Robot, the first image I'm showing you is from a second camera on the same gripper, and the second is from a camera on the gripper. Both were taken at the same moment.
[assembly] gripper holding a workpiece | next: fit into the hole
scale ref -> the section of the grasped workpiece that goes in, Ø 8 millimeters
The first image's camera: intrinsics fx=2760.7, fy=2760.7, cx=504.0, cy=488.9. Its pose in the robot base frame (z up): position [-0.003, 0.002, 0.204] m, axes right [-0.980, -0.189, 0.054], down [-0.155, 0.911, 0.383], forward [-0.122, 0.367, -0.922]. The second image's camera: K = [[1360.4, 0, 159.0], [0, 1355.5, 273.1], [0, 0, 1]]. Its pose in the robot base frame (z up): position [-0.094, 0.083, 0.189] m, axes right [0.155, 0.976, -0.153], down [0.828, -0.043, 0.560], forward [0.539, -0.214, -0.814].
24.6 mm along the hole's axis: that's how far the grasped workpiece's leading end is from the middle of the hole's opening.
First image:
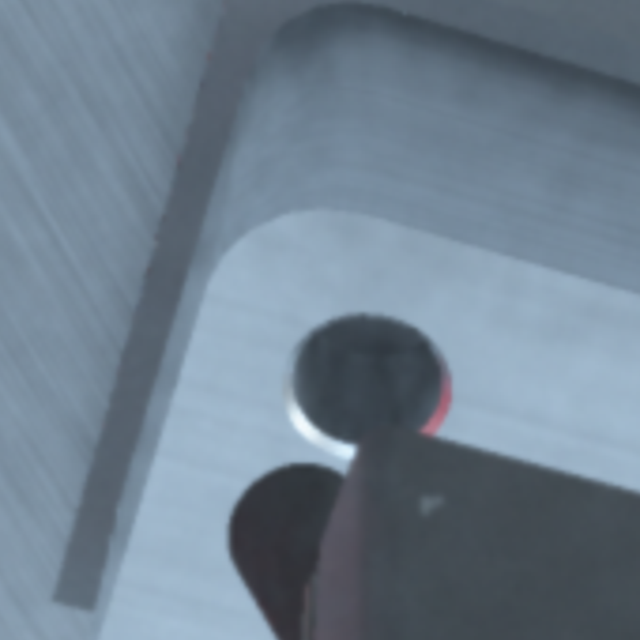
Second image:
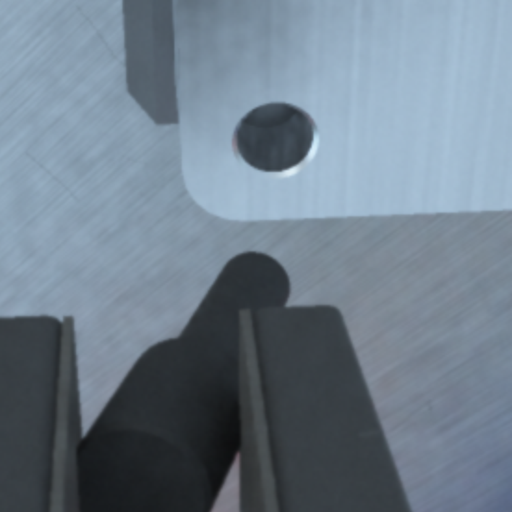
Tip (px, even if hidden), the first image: (296, 527)
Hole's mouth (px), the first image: (367, 388)
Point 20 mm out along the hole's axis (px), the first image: (352, 564)
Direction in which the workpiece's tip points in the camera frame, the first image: [-0.29, -0.33, 0.90]
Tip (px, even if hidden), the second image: (256, 282)
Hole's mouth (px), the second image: (275, 141)
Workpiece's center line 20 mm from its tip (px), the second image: (214, 356)
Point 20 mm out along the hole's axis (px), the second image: (292, 226)
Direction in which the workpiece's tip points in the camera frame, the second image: [0.27, -0.36, 0.89]
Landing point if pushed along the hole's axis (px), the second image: (240, 172)
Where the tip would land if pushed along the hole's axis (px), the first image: (321, 311)
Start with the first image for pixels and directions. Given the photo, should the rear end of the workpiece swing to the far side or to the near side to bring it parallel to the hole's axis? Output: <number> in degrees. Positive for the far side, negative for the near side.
14
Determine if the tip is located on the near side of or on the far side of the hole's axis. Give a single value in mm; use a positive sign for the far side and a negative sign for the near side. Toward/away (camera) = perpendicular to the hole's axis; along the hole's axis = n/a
-5
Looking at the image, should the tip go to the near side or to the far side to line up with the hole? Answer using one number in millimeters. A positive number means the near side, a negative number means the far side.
-5
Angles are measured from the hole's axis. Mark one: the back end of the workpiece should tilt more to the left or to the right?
left
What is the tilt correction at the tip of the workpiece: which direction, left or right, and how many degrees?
Right, 16°
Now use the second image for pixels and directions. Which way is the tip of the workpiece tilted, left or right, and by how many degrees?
Right, 14 degrees
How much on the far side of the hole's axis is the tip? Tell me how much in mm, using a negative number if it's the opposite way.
4
